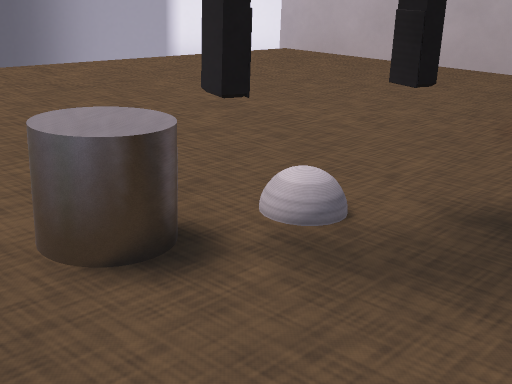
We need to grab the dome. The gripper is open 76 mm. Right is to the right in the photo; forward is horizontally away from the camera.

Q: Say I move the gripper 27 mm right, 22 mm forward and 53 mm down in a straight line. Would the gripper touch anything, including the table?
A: Yes.
